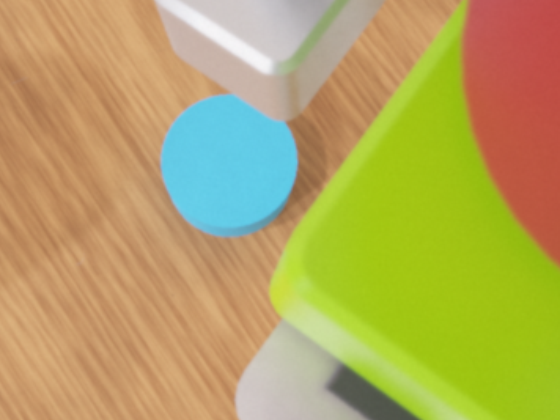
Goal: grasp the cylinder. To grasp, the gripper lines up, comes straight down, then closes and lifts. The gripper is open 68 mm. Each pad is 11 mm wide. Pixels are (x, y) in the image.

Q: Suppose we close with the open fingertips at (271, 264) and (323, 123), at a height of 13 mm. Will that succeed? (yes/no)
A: no
